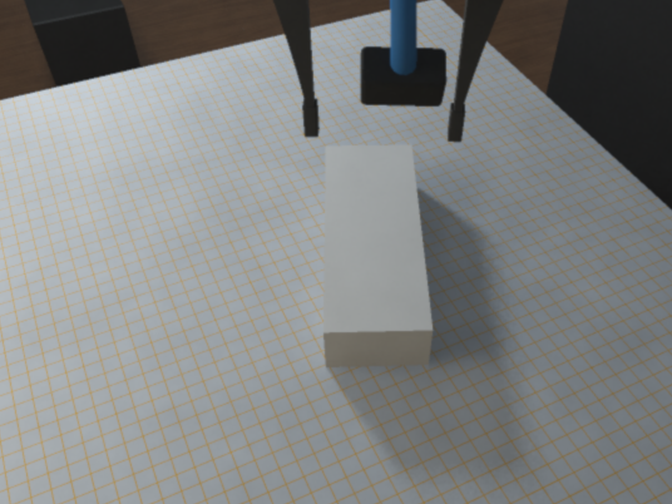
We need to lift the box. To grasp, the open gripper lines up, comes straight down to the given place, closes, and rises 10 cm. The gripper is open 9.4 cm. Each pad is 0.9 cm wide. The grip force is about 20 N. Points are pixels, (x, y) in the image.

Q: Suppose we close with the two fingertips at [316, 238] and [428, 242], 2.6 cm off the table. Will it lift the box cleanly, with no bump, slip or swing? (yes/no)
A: yes
